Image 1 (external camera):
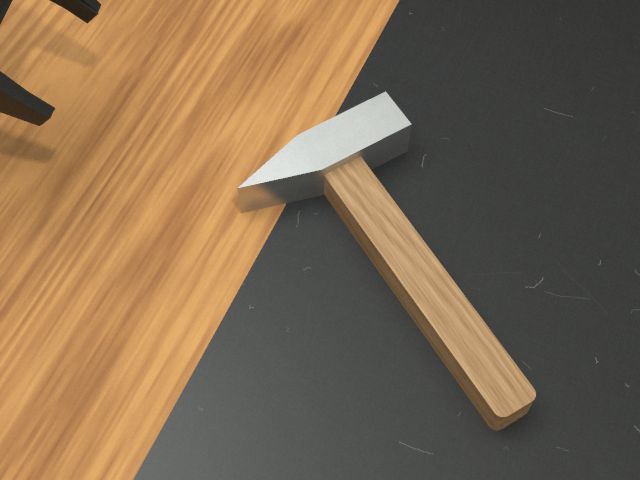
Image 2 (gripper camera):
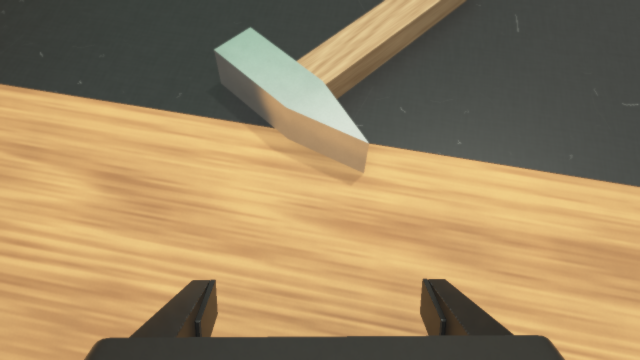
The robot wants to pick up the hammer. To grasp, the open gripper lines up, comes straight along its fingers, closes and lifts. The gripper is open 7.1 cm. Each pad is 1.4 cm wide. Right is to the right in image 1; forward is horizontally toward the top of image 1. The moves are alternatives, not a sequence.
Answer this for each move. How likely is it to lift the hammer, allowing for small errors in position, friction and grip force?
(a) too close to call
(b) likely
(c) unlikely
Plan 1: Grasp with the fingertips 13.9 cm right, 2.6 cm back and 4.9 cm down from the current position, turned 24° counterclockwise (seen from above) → a
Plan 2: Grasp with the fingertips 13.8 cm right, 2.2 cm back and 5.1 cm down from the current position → c
